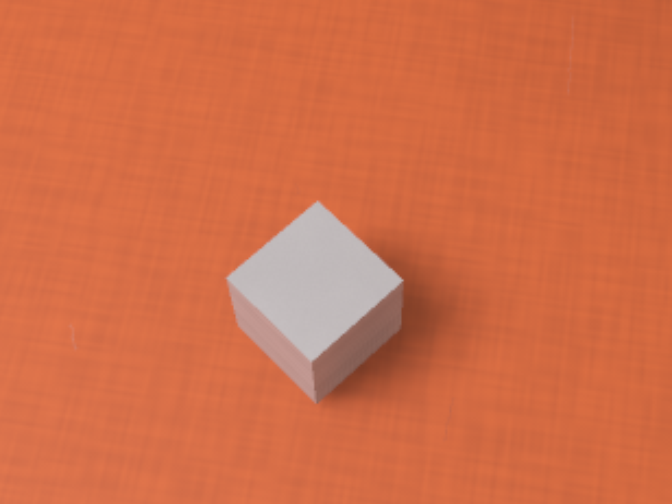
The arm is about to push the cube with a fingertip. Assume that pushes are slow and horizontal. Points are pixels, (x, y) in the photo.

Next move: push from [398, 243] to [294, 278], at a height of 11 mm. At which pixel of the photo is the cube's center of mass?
[317, 304]

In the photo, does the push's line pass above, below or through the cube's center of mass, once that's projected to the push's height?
Above it

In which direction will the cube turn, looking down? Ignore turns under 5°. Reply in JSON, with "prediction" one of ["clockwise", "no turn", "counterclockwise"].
{"prediction": "counterclockwise"}
